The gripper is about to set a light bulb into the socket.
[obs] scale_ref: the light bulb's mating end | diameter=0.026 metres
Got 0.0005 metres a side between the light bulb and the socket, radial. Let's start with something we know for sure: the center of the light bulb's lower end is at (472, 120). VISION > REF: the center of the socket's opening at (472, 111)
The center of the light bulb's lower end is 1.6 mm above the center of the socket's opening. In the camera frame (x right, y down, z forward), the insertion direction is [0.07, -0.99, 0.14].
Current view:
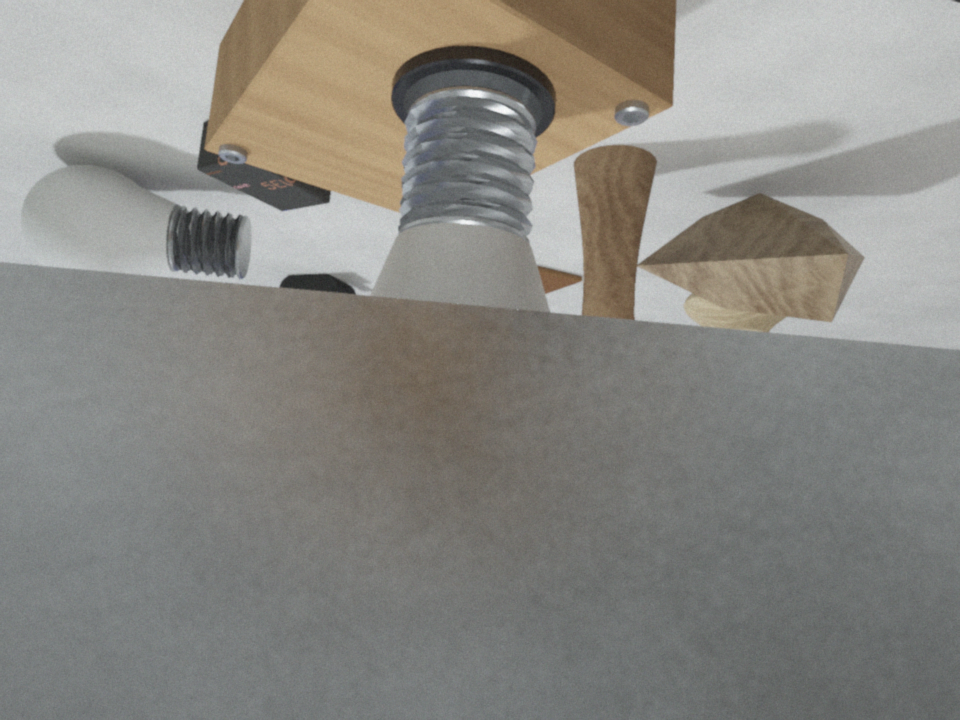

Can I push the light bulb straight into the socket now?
Yes. It's lined up and straight, so push it straight in.
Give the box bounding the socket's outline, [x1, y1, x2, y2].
[404, 70, 542, 145]
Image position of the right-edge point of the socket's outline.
(541, 118)
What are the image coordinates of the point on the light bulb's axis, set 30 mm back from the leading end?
(462, 268)
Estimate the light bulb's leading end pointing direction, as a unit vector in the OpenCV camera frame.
[0.06, -0.99, 0.14]
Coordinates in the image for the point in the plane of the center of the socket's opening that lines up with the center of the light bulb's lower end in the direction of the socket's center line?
(472, 112)
